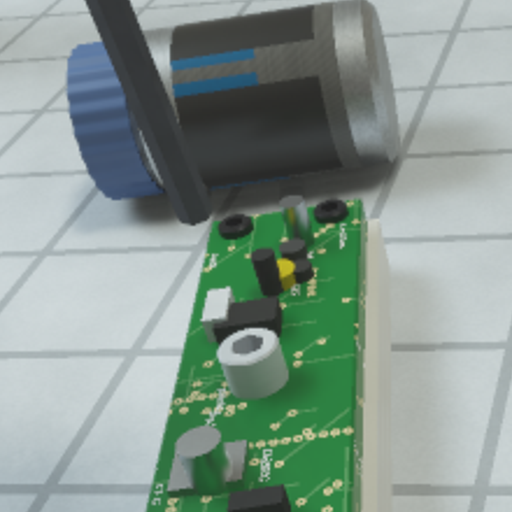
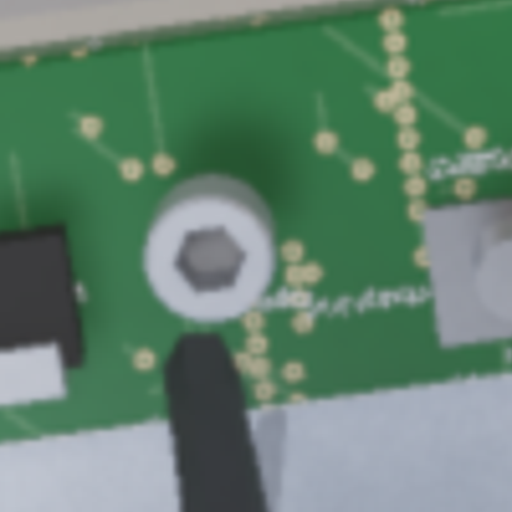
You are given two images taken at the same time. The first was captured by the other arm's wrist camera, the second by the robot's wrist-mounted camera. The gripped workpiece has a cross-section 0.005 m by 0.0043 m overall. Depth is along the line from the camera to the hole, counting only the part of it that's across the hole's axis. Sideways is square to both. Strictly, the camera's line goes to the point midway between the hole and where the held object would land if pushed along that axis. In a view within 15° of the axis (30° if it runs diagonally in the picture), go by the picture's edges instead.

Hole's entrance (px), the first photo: [247, 344]
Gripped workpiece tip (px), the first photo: [197, 217]
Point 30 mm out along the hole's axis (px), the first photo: [188, 170]
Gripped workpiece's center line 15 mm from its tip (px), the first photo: [158, 124]
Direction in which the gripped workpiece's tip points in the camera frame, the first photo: [0.15, 0.73, 0.67]
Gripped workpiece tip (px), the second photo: [200, 364]
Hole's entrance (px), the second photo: [209, 259]
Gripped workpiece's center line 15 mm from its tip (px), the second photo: [212, 441]
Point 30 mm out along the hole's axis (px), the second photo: [195, 383]
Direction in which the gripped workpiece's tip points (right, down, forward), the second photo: [-0.08, -0.18, 0.98]
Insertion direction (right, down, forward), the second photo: [0.00, -0.16, 0.99]
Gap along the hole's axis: 22.7 mm
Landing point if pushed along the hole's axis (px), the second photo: [210, 272]
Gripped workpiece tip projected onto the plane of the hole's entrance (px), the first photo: [240, 345]
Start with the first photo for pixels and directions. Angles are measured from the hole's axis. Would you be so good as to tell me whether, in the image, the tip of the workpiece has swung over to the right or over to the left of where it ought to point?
It has swung 3° over to the right.
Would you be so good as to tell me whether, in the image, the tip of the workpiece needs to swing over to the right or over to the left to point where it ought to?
It needs to swing 3° over to the left.
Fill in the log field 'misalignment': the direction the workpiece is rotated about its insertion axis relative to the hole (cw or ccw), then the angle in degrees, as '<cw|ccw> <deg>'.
cw 8
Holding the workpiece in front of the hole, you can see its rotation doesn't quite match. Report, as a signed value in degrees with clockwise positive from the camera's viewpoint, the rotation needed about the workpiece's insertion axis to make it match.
-8 degrees
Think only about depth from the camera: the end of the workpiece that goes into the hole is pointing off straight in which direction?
Away from the camera
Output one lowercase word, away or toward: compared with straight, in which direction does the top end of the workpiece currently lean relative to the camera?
toward
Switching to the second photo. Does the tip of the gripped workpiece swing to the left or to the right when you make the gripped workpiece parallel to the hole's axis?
Right
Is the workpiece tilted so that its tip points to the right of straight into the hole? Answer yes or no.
no
